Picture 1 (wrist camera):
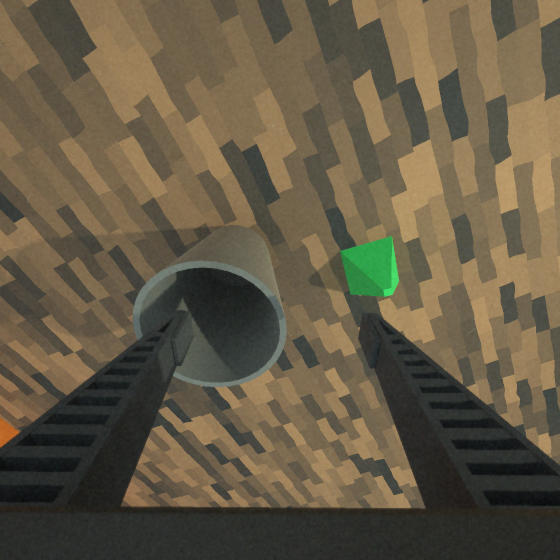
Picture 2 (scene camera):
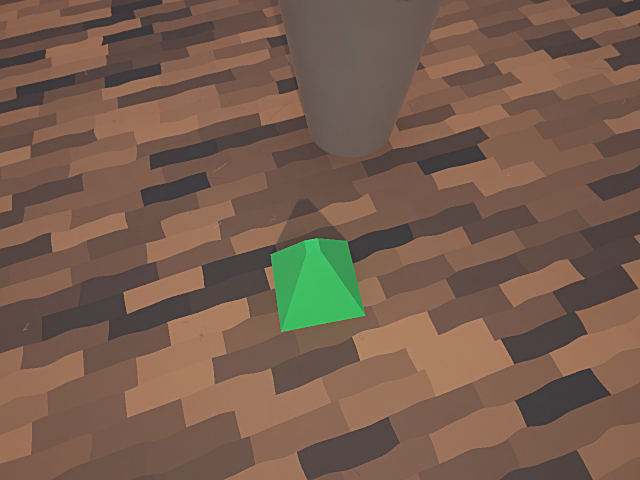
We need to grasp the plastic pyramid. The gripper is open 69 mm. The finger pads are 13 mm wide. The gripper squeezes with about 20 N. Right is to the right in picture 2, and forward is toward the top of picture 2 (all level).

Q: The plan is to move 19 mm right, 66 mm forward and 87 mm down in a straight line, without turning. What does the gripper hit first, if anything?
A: The cup
